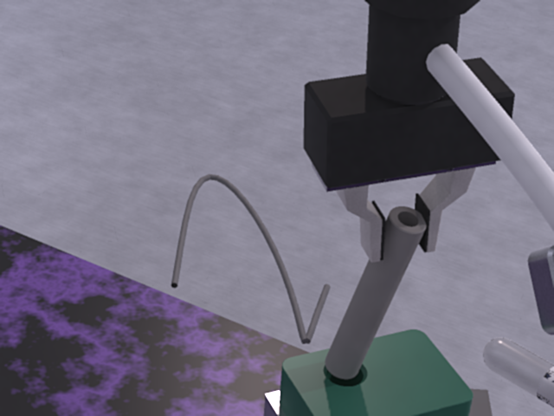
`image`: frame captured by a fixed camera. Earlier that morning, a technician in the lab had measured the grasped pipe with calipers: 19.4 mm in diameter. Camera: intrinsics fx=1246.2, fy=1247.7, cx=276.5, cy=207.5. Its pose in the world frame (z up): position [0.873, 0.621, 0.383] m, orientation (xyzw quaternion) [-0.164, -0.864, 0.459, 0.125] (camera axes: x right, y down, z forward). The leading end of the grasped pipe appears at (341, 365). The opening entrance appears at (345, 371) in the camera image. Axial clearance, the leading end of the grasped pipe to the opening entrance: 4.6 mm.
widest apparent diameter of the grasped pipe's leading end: 35 px
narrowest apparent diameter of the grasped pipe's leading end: 25 px
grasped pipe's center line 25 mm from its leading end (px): (355, 335)
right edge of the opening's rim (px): (363, 374)
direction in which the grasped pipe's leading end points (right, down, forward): [-0.26, 0.72, 0.65]
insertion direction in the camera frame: [-0.07, 0.83, 0.55]
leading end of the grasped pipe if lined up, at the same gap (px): (346, 365)
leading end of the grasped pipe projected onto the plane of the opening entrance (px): (340, 371)
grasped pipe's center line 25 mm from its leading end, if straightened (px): (346, 329)
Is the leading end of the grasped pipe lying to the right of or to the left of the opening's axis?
left
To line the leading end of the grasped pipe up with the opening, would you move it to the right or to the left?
right
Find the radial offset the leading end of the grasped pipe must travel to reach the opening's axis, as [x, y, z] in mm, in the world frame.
[-2.2, 1.1, 0.0]
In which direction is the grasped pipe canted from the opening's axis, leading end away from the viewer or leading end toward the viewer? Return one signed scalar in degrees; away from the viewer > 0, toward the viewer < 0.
+7
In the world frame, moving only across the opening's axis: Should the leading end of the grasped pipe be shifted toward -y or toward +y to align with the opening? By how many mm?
+y, 1.1 mm
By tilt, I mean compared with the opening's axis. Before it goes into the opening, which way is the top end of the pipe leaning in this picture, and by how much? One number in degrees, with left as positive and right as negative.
-12°
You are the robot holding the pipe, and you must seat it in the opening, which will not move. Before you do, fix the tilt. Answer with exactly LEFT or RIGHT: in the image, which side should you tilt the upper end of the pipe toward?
LEFT
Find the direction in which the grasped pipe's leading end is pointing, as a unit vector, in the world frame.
[0.12, -0.21, -0.97]
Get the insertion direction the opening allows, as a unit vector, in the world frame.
[0.00, 0.00, -1.00]
